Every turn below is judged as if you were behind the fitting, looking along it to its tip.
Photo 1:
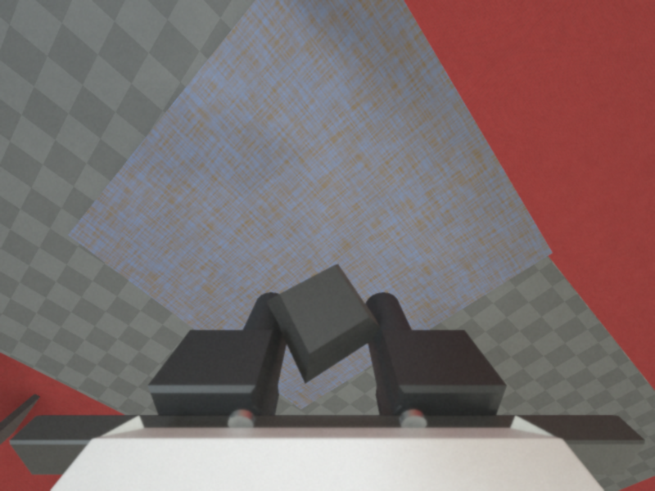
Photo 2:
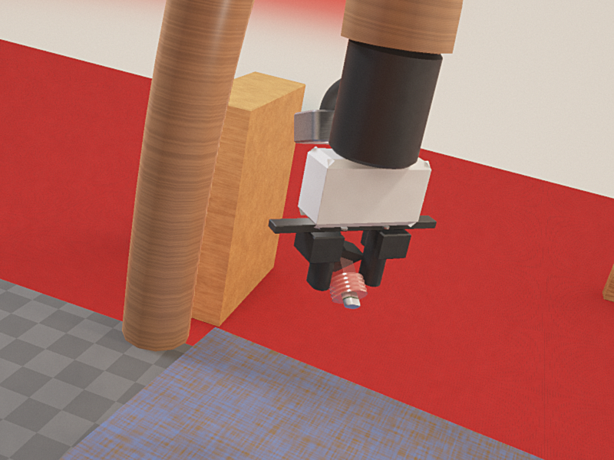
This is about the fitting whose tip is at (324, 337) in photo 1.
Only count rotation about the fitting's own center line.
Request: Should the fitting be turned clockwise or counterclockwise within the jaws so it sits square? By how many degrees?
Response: Clockwise, 30.2°

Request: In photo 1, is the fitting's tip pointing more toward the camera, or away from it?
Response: Away
